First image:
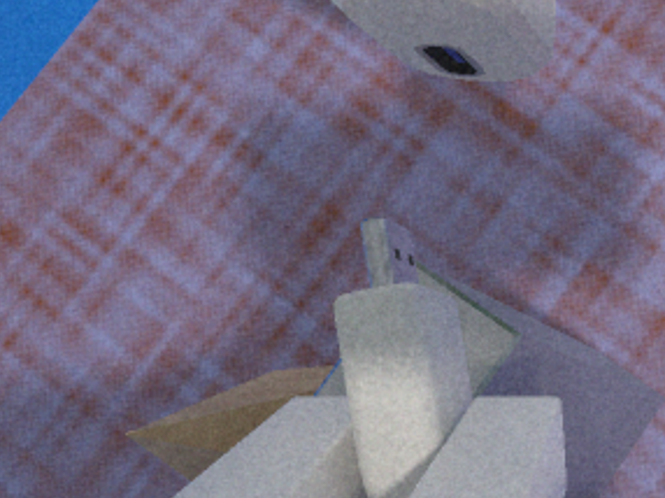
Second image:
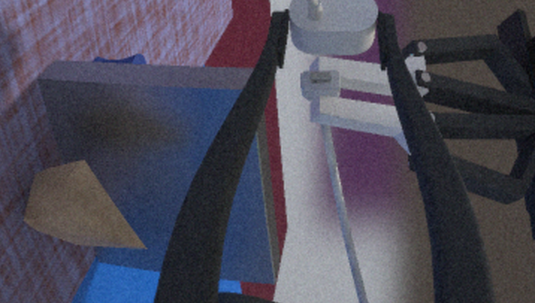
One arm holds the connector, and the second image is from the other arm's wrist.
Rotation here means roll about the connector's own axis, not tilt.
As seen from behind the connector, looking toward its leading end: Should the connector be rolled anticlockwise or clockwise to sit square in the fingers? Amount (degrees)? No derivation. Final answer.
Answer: 0°
